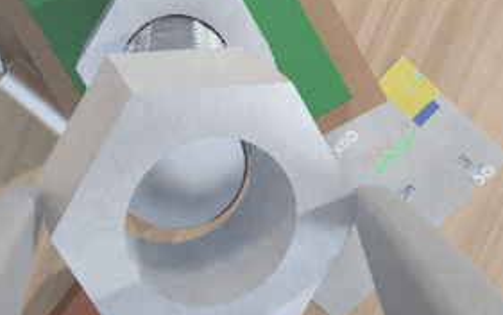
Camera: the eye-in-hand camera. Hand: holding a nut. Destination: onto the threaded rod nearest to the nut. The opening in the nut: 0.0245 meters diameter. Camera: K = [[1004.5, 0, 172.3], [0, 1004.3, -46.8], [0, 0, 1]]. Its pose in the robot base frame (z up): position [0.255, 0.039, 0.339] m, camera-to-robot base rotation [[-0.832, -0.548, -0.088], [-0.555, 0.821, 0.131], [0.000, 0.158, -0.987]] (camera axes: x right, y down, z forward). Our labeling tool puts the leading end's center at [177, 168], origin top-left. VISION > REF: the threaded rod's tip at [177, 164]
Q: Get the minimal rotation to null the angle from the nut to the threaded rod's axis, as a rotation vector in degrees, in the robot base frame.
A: [-7, 11, 0]
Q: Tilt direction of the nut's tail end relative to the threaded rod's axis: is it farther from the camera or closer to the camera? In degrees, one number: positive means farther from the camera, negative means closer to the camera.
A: 0.4
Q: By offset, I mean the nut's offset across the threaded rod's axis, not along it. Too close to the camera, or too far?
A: Too close.
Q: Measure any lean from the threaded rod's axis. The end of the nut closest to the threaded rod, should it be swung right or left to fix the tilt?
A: It should be swung right.
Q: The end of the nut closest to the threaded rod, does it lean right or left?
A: It leans left.
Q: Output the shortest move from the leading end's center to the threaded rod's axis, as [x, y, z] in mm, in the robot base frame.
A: [-1.1, 1.4, 0.0]
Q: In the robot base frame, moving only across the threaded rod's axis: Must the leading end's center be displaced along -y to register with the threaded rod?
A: no
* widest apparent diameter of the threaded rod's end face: 133 px
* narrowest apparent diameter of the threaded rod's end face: 126 px
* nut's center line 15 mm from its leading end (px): [202, 207]
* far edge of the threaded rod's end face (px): [178, 227]
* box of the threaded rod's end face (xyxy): [111, 101, 244, 227]
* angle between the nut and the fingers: 13.2°
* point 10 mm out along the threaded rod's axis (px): [178, 188]
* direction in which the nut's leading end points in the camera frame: [-0.23, -0.16, 0.96]
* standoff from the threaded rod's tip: 6.3 mm
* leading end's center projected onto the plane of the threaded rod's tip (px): [177, 154]
